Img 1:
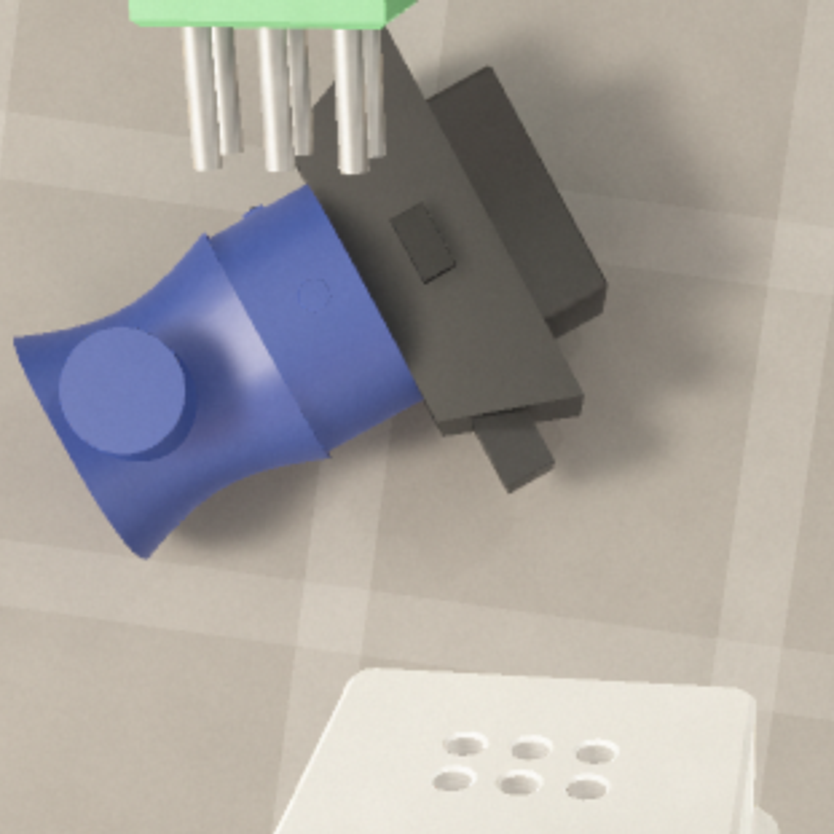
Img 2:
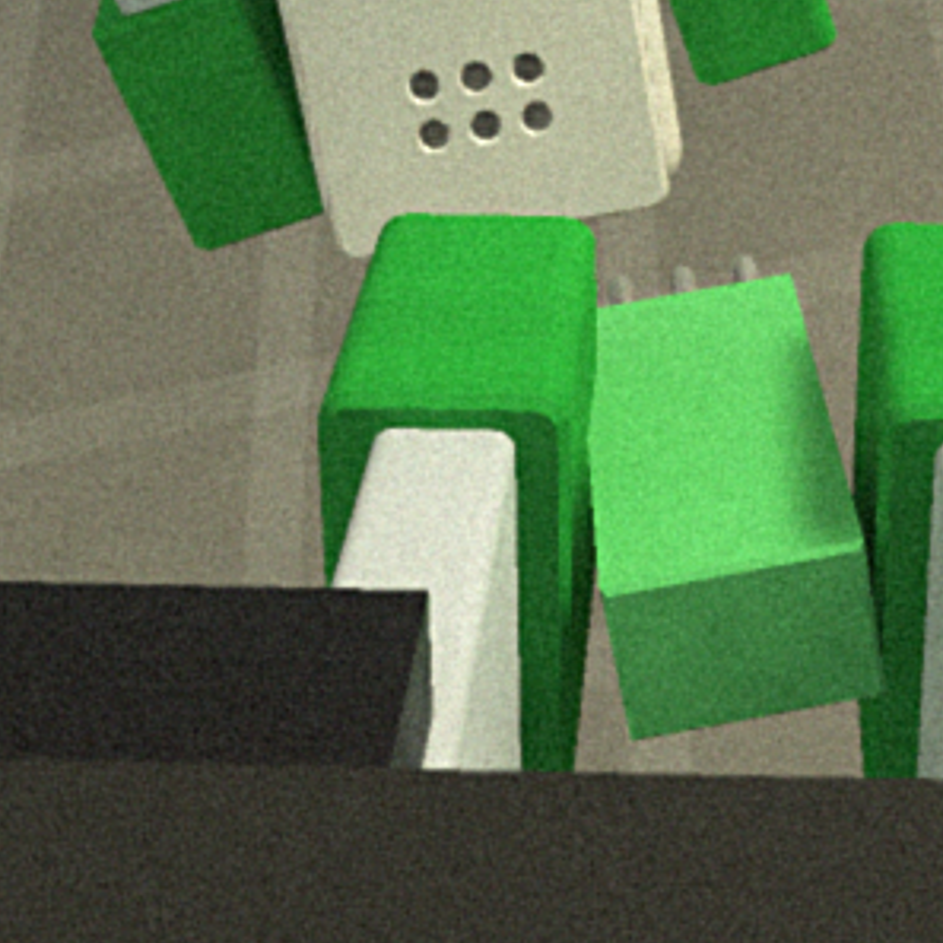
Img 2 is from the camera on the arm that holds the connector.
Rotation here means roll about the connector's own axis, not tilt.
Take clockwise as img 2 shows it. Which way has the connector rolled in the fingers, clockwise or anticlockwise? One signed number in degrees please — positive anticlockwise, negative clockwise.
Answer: 9.8

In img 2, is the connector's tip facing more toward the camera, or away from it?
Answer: away

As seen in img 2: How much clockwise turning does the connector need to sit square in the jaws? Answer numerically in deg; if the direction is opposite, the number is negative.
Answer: 9.8

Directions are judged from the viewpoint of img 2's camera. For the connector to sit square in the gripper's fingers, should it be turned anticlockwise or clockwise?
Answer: clockwise

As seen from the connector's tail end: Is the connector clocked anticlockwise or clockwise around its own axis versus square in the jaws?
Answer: anticlockwise
